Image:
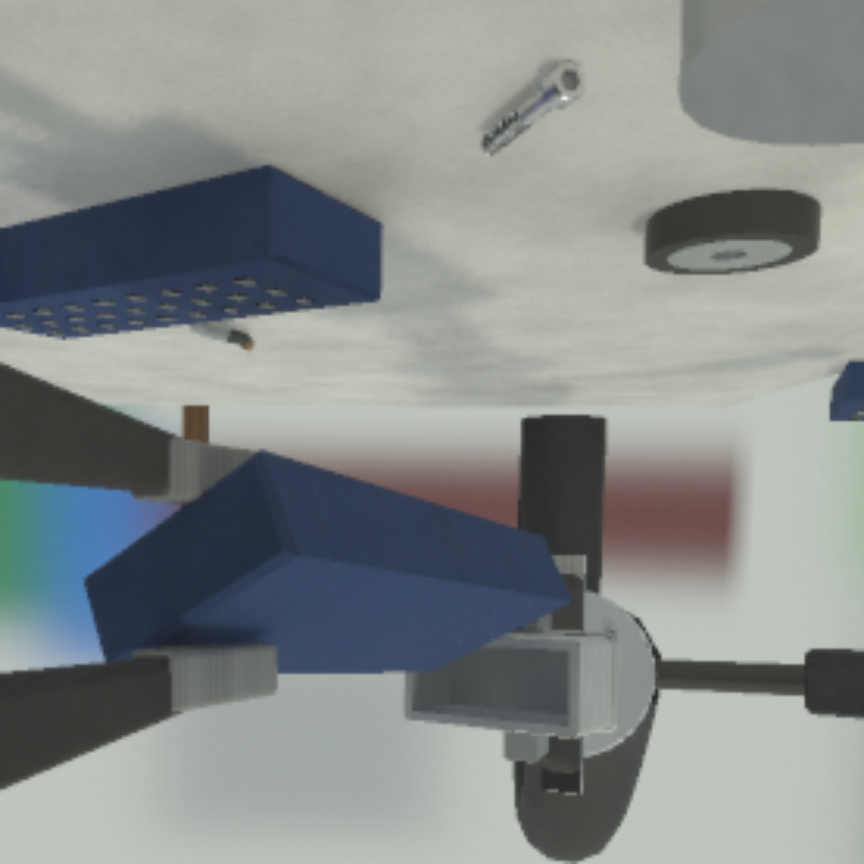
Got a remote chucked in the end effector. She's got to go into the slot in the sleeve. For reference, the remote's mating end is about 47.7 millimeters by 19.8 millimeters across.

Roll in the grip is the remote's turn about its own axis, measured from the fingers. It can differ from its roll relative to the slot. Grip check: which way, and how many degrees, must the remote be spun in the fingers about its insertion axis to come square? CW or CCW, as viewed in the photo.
CW 27°
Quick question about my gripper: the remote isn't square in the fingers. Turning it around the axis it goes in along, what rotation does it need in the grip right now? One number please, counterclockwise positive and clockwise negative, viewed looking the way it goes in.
-27°
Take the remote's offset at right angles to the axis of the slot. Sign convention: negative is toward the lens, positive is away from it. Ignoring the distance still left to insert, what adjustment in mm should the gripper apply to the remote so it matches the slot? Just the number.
3
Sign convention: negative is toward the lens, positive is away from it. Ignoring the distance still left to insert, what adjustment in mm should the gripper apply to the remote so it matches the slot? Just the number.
3
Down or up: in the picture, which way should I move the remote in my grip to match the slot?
down
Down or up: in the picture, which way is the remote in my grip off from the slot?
up
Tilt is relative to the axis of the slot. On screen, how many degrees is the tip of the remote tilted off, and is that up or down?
3°, down
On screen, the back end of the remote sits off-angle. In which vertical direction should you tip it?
Down
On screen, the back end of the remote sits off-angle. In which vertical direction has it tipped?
Up
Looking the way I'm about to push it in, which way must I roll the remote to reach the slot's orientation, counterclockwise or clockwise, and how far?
Clockwise, 27°.
